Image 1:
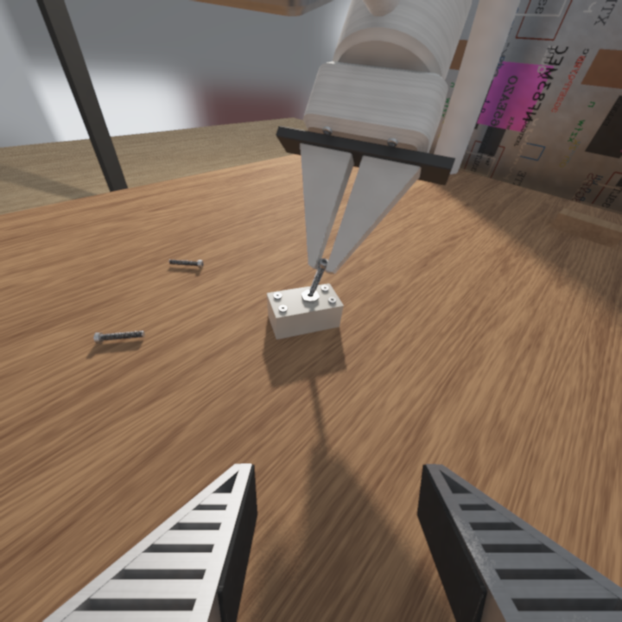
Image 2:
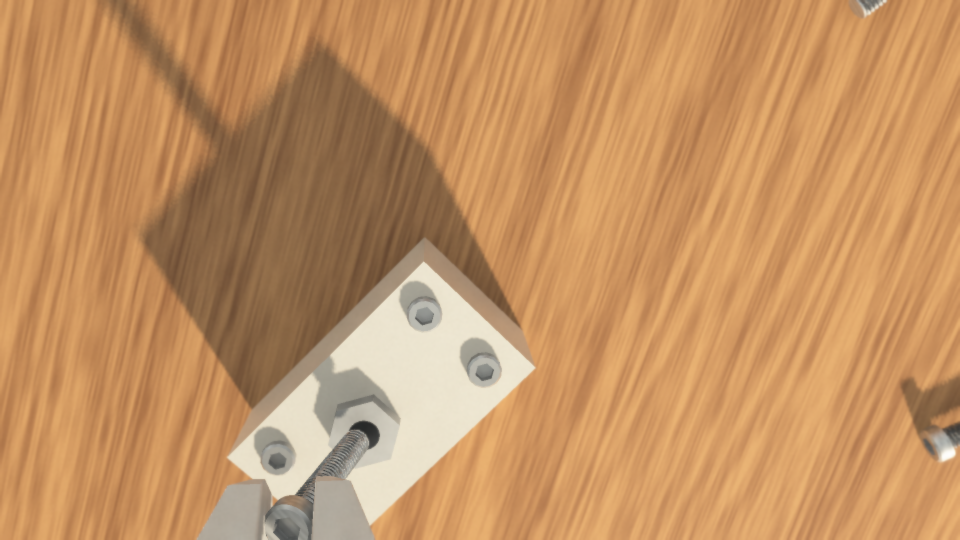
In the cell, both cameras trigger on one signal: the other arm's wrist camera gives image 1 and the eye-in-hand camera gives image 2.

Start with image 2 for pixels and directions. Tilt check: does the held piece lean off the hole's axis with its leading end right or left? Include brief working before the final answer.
Leading end at (356, 441)
20 mm back along its center line: (302, 509)
If it were straight, that would be at (342, 512)
The difference has a component of 39.8 px left
At about 8.25 px/mm, that's 39.8 / 8.25 = 4.8 mm
Its rear end leans asin(4.8 / 20) = 14° that way, so its leading end points right
Answer: right
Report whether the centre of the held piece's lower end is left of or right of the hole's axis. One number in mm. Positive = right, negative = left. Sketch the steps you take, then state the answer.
Leading end at (356, 441), hole at (363, 435)
Gap along the axis ≈ 2.7 mm
Pushed straight in, it lands at (358, 434)
Its miss has a component of 6.0 px left
Scale that way ≈ 6.8 px/mm
Offset = 6.0 / 6.8 = 0.9 mm
Answer: -0.9
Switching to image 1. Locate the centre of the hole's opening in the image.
(310, 295)
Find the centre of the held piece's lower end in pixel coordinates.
(311, 292)
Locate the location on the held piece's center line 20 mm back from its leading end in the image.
(321, 268)
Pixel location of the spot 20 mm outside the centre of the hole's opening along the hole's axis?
(312, 267)
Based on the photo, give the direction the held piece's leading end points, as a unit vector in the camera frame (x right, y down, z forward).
[-0.29, 0.63, 0.72]
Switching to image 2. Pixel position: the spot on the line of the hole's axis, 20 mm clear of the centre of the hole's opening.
(351, 502)
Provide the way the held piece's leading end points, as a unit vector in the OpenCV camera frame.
[0.19, -0.22, 0.96]
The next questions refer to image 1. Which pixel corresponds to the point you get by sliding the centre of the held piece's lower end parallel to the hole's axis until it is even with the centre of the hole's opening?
(311, 295)
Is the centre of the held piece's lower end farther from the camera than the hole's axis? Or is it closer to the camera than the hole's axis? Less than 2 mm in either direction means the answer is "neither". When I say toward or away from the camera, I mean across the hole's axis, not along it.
neither
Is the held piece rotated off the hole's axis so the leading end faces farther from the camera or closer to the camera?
farther
